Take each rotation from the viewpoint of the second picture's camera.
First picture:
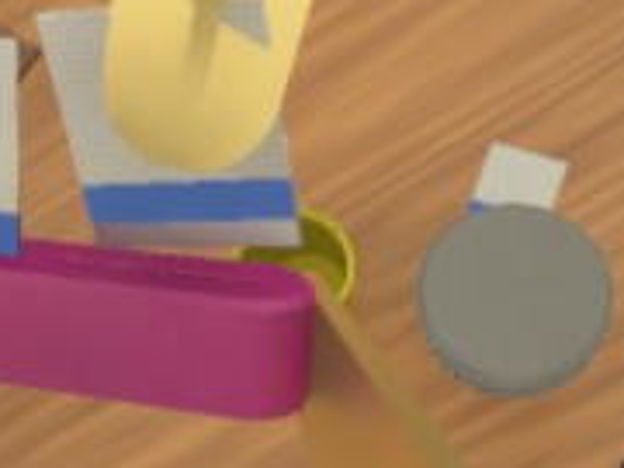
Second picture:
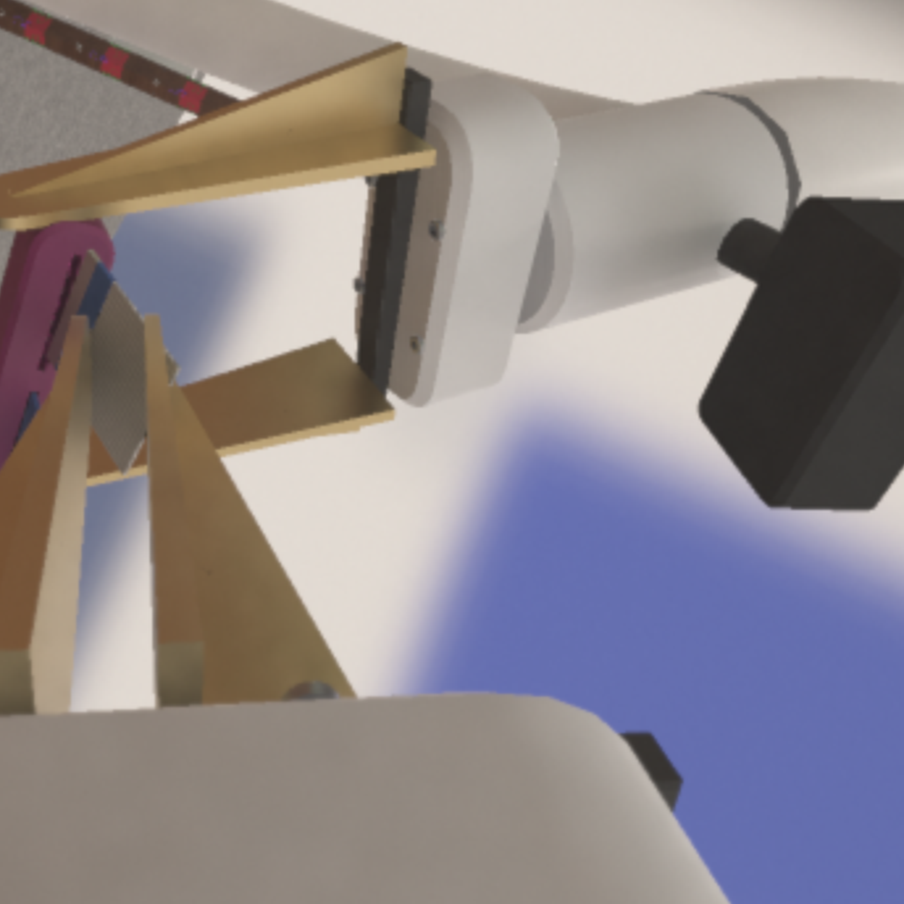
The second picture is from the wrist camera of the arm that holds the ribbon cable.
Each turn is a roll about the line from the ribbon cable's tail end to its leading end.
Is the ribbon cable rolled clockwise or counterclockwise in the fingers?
clockwise

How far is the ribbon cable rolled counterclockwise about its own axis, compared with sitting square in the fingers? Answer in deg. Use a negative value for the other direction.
-24
